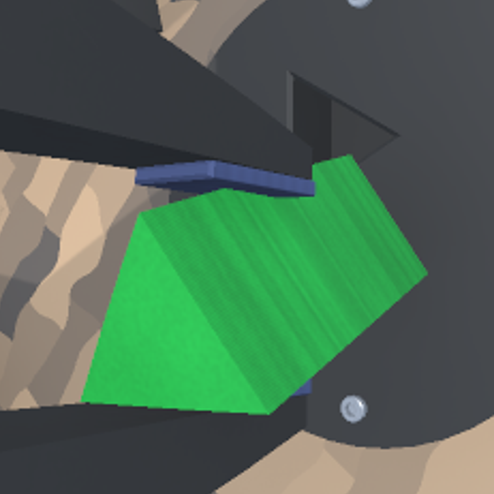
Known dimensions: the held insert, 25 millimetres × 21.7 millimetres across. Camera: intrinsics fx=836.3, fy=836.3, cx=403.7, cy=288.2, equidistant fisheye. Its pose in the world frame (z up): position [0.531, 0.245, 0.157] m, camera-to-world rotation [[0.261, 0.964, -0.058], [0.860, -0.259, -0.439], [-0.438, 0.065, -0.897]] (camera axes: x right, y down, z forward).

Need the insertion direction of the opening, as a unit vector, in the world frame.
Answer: [0.00, 0.00, -1.00]

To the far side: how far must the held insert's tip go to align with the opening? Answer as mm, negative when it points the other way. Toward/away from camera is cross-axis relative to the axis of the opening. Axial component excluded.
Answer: 12

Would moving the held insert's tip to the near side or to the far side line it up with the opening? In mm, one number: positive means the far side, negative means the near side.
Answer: 12

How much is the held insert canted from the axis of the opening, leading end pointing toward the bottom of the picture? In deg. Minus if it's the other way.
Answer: -9

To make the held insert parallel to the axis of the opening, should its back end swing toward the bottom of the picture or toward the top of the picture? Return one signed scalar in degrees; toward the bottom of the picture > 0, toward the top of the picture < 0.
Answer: -9

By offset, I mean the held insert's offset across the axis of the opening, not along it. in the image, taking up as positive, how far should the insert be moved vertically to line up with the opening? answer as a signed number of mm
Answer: +17 mm

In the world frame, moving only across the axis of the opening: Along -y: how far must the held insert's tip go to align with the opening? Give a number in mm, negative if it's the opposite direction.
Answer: 5

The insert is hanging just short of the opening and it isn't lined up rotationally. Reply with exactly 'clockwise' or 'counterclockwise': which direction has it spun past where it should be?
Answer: clockwise

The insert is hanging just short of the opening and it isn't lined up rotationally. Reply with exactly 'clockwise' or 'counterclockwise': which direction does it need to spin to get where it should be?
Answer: counterclockwise

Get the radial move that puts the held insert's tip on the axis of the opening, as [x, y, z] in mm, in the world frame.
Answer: [-20.4, -4.7, 0.0]

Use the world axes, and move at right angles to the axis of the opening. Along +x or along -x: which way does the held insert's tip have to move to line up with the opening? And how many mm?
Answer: 20 mm -x

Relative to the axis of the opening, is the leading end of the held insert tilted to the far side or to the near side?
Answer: far side

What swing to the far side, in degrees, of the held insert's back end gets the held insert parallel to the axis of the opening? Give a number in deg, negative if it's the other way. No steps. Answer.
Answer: 11

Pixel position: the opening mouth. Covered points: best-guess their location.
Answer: [322, 139]

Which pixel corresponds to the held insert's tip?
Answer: [357, 235]

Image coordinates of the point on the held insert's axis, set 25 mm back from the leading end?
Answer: [303, 264]

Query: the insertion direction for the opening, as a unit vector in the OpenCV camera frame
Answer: [0.44, -0.06, 0.90]

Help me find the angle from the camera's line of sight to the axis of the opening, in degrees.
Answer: 32

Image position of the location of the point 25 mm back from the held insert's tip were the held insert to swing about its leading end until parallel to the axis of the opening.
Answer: [277, 236]

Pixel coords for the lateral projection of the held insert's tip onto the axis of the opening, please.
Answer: [308, 137]

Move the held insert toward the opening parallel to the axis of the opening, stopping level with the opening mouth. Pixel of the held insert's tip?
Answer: [370, 234]

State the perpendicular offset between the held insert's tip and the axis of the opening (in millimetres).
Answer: 21
